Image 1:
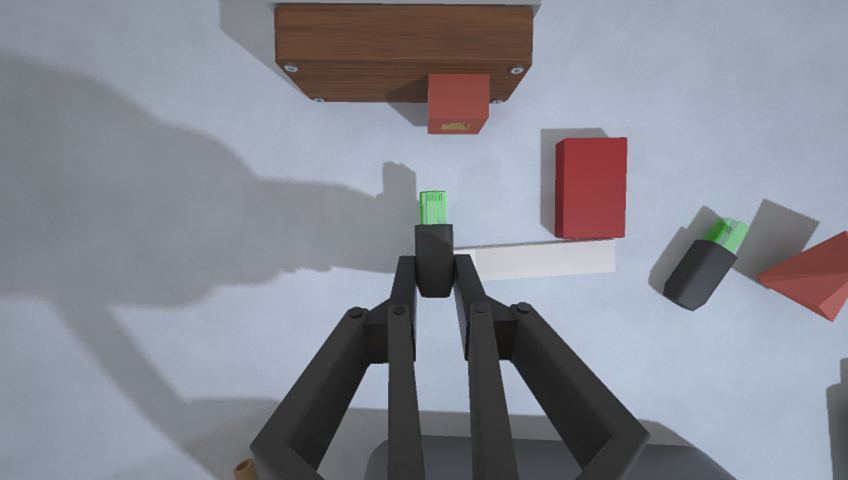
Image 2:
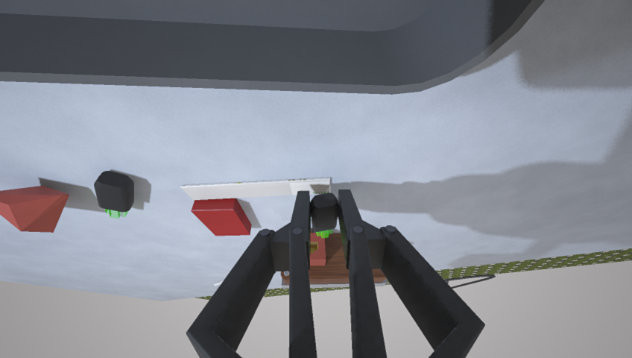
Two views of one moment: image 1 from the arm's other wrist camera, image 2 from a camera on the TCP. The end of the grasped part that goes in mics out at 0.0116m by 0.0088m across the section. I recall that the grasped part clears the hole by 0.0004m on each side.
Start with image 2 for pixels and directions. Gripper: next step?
Swing the grasped part's rear end 2° right, pivoting on its tip. Turn it 9° clockwise, as seen from its rear end. Shift the grasped part 9.7 mm left and 2.5 mm to the near side. Then slide it straight in.
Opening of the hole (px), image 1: (455, 127)
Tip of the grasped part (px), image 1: (433, 191)
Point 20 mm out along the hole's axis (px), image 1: (454, 171)
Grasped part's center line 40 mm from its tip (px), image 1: (435, 277)
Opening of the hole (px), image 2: (311, 245)
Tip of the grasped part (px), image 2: (323, 231)
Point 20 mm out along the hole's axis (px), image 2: (311, 237)
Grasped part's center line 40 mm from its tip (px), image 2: (324, 206)
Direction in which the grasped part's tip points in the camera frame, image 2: [0.02, 0.57, 0.82]
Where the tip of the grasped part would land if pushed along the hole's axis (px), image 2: (322, 243)
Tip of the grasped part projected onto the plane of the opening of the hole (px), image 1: (433, 128)
